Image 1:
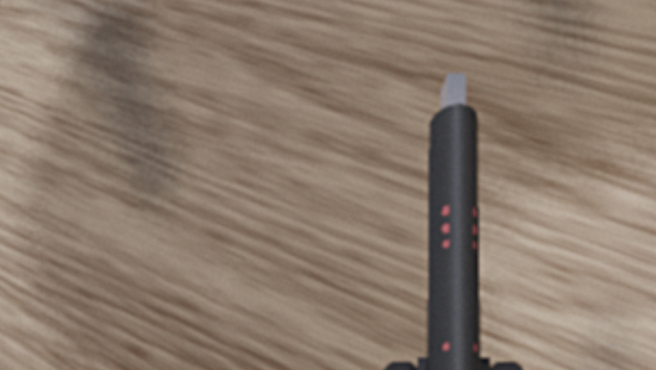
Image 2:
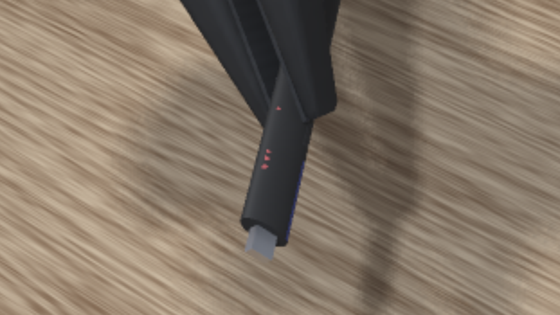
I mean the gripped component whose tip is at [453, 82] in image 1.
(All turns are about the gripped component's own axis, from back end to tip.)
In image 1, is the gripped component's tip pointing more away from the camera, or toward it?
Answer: away
